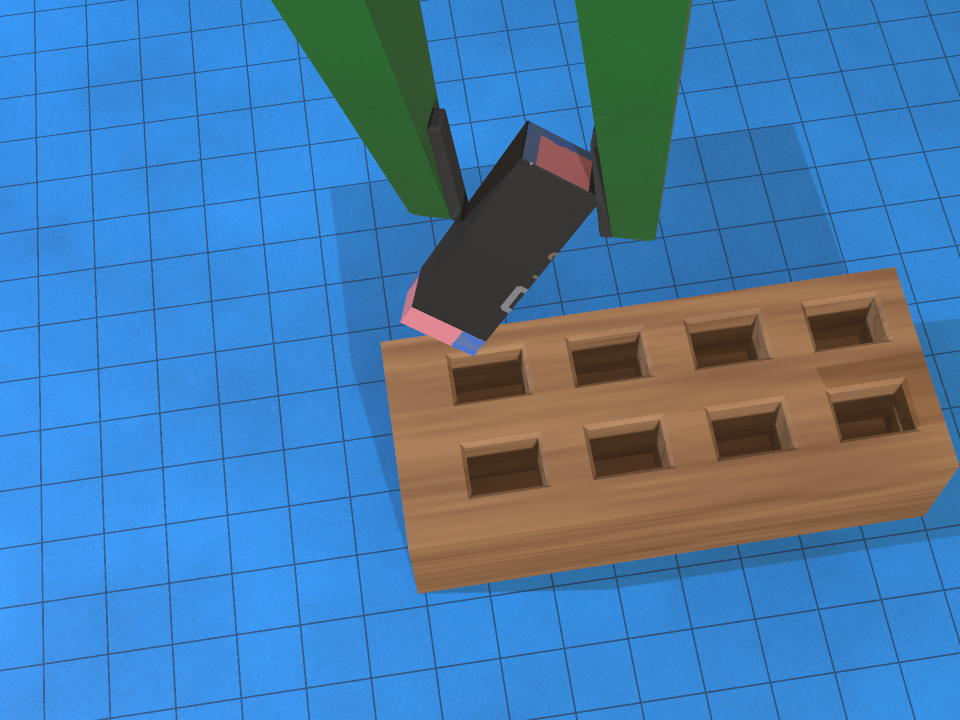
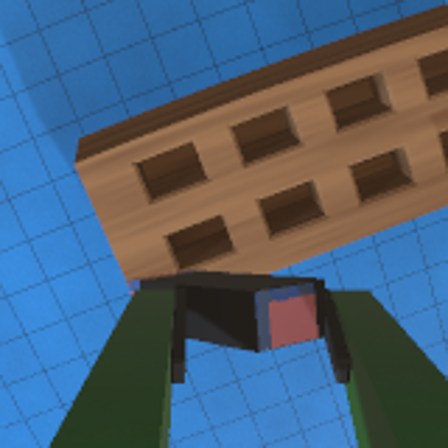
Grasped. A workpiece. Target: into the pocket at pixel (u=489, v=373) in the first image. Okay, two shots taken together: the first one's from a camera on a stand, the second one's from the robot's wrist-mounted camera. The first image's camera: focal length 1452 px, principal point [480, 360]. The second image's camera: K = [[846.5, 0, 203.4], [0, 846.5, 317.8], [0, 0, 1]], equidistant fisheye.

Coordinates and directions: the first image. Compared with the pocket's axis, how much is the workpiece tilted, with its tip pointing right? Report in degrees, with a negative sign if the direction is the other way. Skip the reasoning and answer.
-30
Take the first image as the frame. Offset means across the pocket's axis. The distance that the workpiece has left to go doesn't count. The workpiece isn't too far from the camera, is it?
No, it isn't.
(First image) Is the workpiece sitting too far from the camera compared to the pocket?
No
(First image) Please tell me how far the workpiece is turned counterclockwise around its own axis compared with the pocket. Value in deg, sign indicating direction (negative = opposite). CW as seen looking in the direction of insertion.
-20
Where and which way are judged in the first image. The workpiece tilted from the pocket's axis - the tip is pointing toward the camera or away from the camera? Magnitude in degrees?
Toward, 11°
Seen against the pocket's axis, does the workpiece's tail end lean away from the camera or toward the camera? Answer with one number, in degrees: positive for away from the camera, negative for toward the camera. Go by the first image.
11
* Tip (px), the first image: [440, 320]
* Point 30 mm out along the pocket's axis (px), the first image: [486, 305]
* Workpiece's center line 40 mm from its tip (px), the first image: [553, 173]
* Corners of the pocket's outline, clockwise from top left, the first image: [450, 357], [521, 346], [529, 391], [457, 401]
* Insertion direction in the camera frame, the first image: [0.03, 0.45, 0.89]
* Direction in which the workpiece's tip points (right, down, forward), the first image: [-0.46, 0.56, 0.69]
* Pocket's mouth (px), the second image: [172, 171]
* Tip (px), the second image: [163, 298]
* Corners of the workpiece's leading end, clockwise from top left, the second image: [128, 279], [191, 269], [195, 316], [134, 328]
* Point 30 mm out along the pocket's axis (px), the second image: [180, 208]
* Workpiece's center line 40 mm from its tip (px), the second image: [280, 313]
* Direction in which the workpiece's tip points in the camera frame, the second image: [-0.52, -0.08, 0.85]
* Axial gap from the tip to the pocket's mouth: 4.70 cm
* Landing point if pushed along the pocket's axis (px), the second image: [152, 224]
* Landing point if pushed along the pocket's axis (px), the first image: [452, 428]
